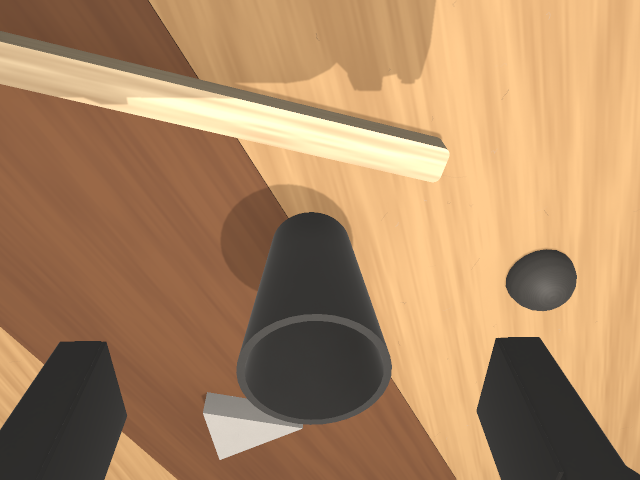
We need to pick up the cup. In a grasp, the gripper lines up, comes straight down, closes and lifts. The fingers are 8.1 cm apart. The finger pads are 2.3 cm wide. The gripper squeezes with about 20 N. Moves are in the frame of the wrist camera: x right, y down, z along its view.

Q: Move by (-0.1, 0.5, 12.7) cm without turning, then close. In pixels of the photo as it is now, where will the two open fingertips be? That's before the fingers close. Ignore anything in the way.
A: (223, 315) and (394, 313)

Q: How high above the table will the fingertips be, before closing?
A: 6.9 cm

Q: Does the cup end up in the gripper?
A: Yes
